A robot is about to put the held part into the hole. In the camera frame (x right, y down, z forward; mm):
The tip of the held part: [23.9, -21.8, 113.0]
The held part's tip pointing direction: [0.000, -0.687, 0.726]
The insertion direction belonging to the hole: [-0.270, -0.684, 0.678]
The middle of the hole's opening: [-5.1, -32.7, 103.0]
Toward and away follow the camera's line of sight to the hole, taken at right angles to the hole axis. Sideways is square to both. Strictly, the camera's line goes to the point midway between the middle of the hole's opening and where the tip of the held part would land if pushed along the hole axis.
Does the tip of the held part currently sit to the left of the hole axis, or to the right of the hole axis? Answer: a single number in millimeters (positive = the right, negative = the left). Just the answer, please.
16.1
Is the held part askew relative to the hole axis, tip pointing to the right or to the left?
Right
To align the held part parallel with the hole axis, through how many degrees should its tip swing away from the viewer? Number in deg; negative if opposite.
-9.9
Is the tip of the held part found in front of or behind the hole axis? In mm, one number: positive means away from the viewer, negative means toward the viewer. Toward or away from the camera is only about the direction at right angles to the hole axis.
26.9
